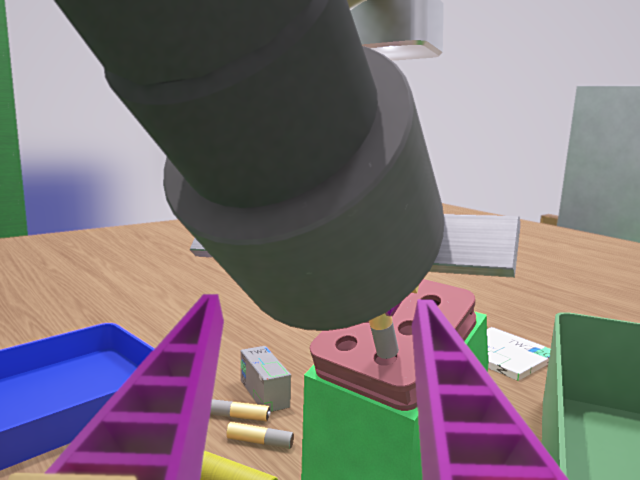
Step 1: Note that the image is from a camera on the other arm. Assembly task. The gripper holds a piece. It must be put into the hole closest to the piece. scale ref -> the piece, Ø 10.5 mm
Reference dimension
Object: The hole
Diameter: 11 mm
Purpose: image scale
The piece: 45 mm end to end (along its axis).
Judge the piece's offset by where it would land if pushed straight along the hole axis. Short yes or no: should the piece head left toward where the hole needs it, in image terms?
Yes
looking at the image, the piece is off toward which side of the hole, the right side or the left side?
the right side
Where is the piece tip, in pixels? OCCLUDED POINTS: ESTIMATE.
(387, 351)
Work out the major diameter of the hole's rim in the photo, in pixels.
24
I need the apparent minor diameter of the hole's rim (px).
16
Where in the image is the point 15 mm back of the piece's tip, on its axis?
(382, 326)
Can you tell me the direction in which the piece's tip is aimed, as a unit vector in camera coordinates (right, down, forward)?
[0.23, 0.84, 0.49]
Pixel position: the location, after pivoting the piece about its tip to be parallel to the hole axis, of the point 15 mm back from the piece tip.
(383, 326)
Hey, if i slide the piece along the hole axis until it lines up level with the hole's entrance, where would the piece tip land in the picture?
(388, 356)
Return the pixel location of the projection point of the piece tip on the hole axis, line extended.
(384, 352)
